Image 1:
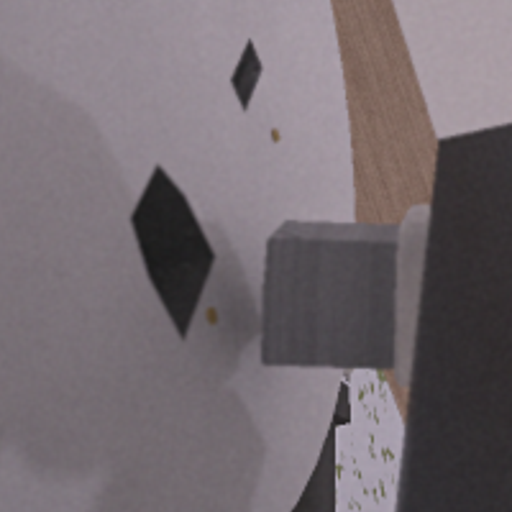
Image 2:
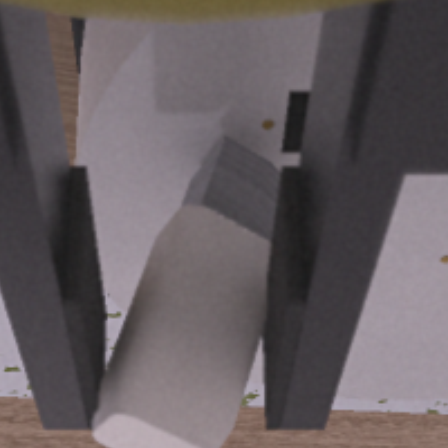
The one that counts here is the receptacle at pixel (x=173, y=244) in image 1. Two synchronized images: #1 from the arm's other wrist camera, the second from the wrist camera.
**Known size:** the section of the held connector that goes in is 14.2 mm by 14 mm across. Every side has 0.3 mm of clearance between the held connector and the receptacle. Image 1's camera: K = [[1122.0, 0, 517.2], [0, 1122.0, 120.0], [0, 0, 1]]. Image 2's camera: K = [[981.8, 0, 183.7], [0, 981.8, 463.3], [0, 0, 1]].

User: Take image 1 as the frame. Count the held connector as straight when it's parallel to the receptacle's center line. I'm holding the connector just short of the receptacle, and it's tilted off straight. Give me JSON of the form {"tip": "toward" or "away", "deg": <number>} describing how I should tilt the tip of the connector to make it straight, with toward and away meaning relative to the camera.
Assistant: {"tip": "away", "deg": 9}
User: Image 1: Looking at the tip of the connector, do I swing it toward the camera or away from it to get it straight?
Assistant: Away
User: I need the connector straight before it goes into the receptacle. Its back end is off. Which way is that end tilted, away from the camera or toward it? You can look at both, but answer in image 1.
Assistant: Away from the camera.
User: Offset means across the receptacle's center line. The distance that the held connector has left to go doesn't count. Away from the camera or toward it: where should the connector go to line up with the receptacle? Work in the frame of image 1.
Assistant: Toward it
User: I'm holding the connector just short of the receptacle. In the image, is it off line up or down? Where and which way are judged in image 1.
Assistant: down
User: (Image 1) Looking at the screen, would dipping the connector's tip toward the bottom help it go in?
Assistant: Yes
